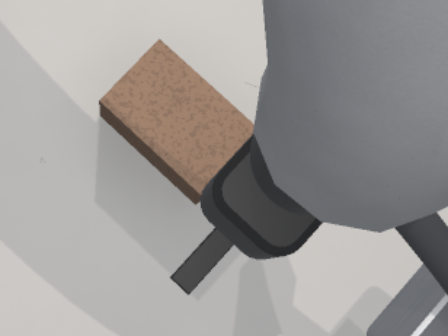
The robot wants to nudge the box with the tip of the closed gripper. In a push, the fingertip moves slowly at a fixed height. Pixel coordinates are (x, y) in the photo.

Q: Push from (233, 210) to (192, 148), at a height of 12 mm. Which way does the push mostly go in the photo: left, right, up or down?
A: up

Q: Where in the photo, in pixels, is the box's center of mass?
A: (177, 123)

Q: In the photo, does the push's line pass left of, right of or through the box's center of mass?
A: Through it

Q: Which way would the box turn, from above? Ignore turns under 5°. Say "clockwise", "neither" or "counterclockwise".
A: neither
